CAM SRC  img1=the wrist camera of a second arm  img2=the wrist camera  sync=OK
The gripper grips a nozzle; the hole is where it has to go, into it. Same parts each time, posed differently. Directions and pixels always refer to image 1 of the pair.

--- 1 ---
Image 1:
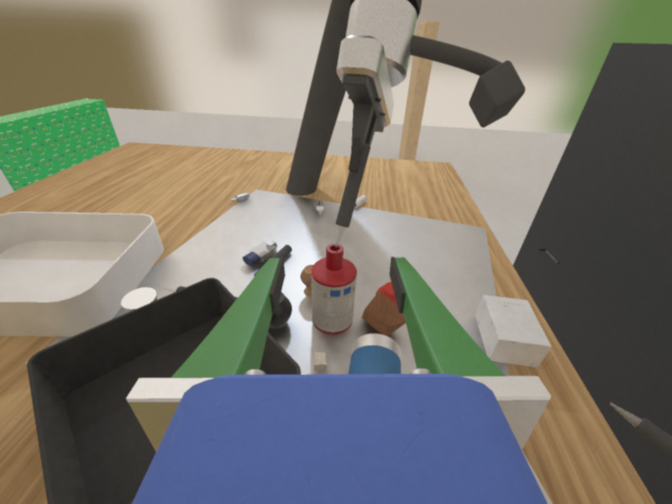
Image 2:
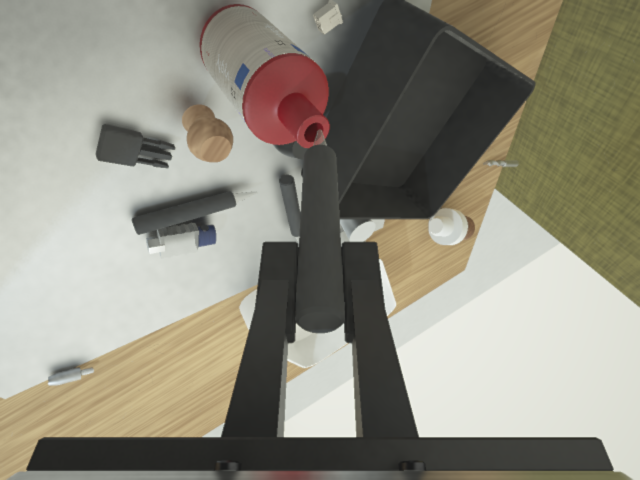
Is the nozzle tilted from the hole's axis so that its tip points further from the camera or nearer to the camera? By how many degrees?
nearer, 27°
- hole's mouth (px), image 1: (334, 248)
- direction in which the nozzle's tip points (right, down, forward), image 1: [-0.26, 0.96, 0.14]
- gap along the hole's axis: 2.8 mm

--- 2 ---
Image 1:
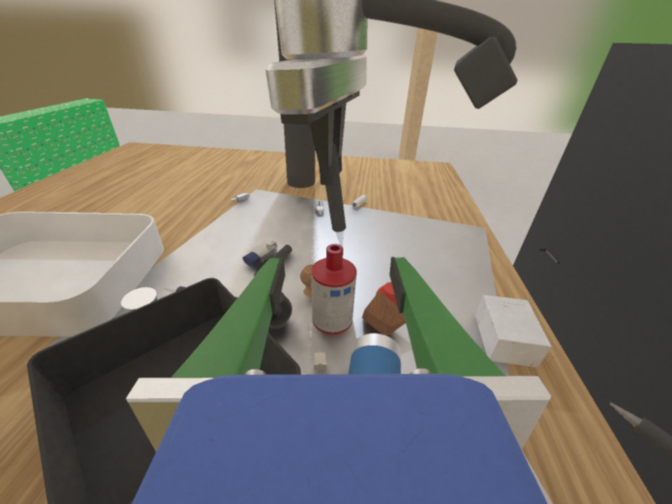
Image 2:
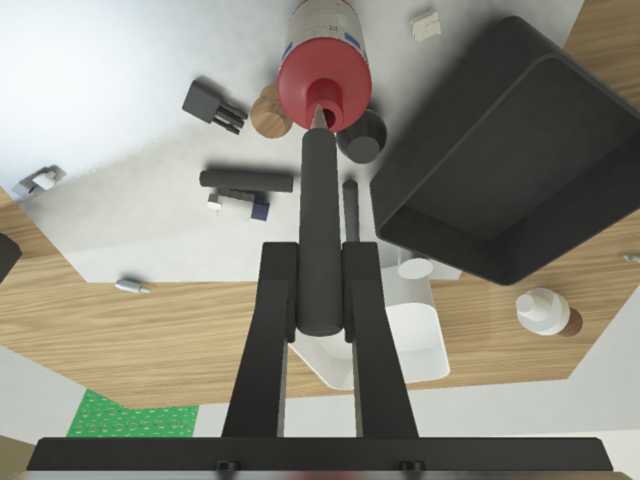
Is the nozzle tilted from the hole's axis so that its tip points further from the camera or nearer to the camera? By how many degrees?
nearer, 2°
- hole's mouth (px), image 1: (334, 248)
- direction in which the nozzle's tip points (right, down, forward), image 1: [0.13, 0.84, 0.53]
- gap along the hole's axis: 0.3 mm

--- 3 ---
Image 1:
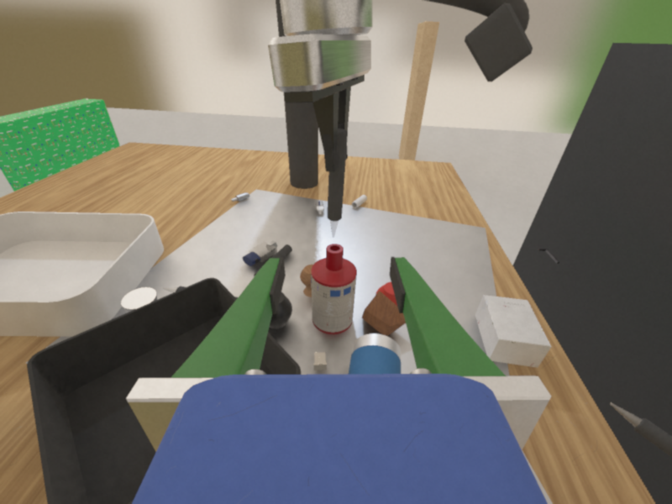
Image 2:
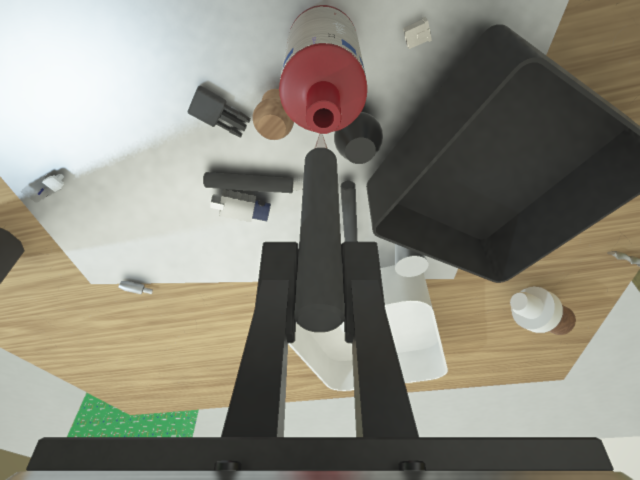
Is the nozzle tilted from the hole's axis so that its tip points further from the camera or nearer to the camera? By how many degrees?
0°
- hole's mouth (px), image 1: (334, 248)
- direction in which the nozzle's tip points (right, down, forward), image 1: [-0.05, 0.82, 0.57]
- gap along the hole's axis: 10.7 mm

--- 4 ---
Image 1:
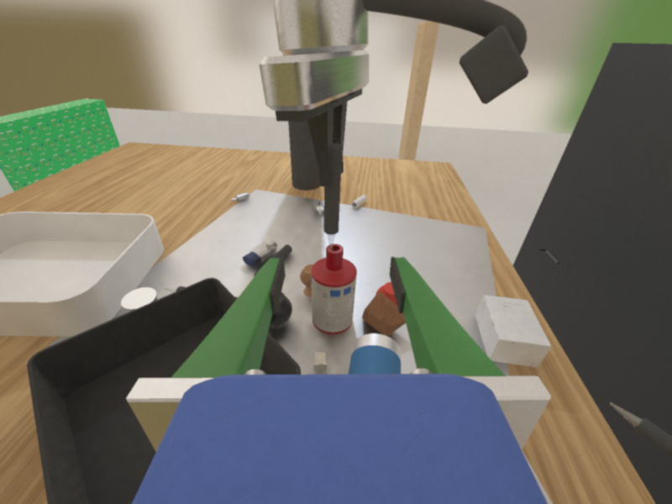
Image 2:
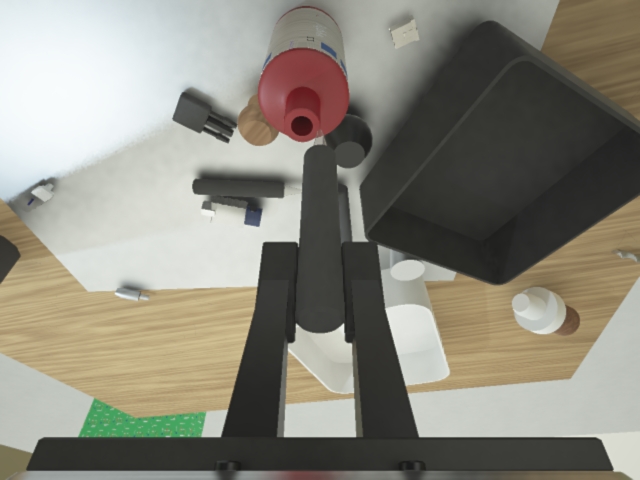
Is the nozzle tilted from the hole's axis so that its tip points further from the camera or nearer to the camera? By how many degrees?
0°
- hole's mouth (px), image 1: (334, 248)
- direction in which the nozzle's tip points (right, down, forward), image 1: [-0.03, 0.82, 0.57]
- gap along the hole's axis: 2.2 mm
